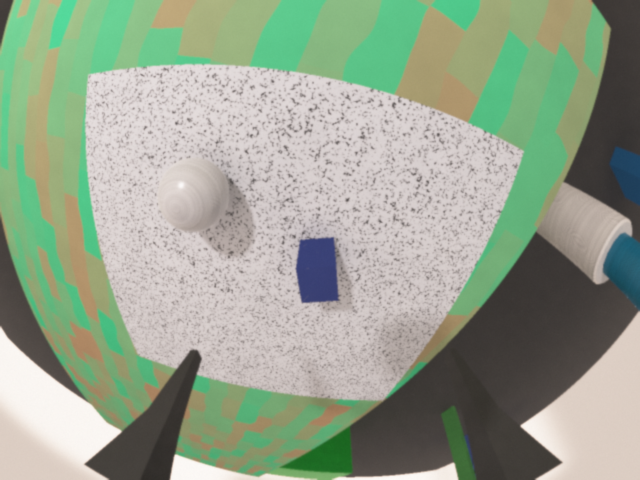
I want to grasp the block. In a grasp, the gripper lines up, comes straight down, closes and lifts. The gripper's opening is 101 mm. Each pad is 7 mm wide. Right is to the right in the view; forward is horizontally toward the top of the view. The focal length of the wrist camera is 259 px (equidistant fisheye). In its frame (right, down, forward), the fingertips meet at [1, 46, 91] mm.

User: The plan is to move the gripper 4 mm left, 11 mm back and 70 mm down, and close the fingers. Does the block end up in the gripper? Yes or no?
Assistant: Yes

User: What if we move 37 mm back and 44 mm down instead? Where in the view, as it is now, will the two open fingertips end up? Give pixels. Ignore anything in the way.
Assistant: [240, 334] and [404, 334]

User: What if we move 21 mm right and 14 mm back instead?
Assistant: [254, 378] and [474, 364]

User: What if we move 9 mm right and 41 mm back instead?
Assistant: [242, 401] and [435, 395]

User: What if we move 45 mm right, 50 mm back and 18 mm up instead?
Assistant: [311, 443] and [492, 415]
